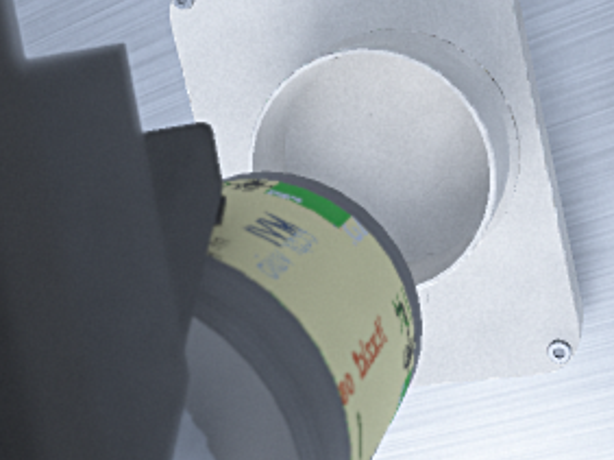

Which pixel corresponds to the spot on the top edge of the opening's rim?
(369, 53)

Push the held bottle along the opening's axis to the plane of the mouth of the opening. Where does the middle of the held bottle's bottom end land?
(382, 208)

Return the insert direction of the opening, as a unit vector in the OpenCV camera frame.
[0.34, -0.19, 0.92]

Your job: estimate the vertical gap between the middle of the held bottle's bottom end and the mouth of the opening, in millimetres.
65.4 mm

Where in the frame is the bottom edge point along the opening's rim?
(363, 291)

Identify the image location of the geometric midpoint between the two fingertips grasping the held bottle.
(218, 374)

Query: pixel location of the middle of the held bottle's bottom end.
(280, 311)

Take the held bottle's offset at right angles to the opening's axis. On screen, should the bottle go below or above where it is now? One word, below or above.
above

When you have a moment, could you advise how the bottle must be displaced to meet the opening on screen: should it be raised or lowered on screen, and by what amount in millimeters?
Raised, 6.8 mm

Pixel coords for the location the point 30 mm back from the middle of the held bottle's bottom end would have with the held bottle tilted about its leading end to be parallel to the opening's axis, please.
(201, 391)

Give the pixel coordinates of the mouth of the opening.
(366, 175)

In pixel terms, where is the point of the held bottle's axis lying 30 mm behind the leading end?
(201, 391)
